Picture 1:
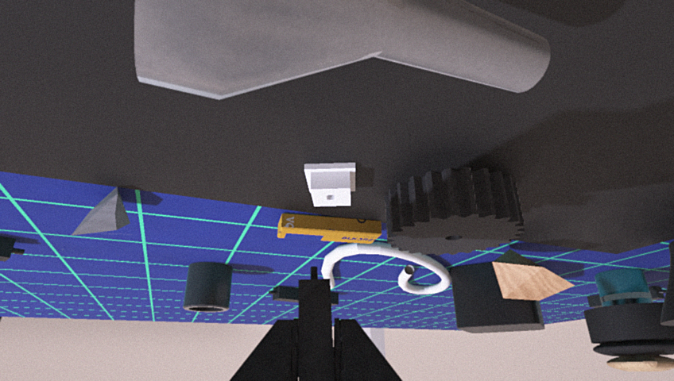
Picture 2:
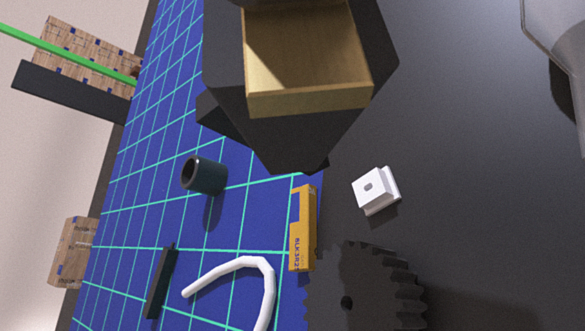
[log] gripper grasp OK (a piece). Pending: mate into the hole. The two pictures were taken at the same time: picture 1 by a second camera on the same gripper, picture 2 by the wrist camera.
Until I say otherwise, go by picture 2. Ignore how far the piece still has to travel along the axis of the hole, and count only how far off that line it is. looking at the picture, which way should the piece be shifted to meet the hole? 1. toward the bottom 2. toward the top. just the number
1
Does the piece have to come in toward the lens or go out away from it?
in
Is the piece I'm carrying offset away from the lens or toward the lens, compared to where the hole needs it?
It's offset away from the lens.
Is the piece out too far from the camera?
Yes
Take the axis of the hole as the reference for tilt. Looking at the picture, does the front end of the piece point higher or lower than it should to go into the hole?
lower
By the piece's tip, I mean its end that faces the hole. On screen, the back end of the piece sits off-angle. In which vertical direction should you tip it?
Down
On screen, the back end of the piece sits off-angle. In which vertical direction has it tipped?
Up
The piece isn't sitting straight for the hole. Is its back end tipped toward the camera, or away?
Toward
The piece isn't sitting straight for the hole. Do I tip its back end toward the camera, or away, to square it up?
Away
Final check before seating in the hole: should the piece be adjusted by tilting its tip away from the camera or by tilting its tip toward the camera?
It should be adjusted by tilting its tip 7° toward the camera.
